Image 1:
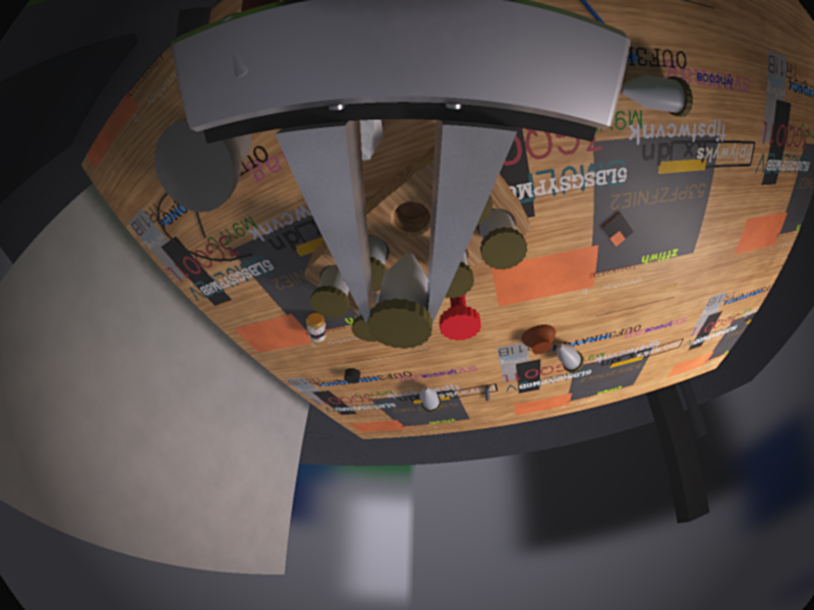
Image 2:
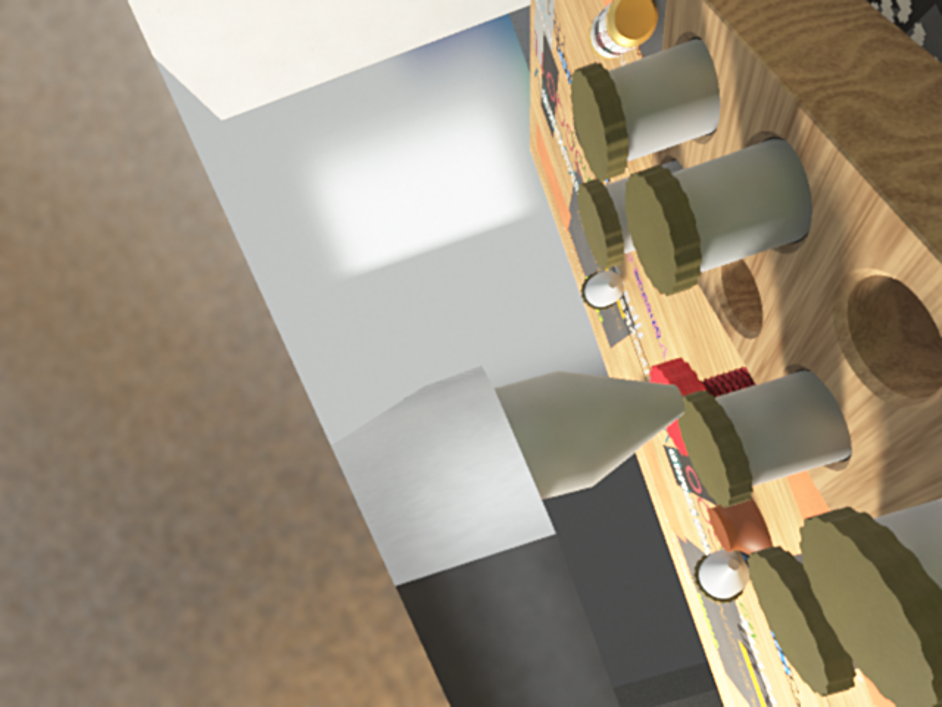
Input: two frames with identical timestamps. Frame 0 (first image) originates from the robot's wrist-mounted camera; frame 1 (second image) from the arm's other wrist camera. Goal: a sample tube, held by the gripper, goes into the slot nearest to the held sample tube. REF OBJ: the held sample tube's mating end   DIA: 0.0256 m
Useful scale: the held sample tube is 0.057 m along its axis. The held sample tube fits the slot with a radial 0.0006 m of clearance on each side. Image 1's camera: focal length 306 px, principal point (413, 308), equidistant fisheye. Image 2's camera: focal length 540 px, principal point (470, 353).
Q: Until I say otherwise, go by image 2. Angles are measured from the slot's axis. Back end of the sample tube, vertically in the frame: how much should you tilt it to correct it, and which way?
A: 2.4°, down
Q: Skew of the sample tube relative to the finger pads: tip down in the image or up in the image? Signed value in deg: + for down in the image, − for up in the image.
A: 4.2
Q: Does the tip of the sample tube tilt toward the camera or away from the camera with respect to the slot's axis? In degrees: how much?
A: Away, 1.3 deg
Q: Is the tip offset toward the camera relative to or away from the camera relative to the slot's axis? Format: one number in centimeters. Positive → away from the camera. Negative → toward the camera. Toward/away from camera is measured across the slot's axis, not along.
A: 0.1
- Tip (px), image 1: (408, 256)
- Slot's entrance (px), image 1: (411, 218)
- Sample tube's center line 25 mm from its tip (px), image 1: (405, 284)
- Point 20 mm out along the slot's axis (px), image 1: (410, 234)
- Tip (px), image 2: (678, 399)
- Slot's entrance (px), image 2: (882, 339)
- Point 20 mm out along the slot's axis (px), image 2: (787, 369)
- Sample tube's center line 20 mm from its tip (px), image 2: (587, 423)
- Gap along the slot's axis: 4.3 cm
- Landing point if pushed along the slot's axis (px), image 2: (878, 336)
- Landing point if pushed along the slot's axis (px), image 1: (411, 220)
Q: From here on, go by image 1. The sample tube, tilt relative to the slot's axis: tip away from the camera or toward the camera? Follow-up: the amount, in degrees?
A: Away, 0.1 deg
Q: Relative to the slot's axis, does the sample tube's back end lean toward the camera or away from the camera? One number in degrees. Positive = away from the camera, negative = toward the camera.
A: -0.1
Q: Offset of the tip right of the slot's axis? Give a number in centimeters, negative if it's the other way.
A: 0.0
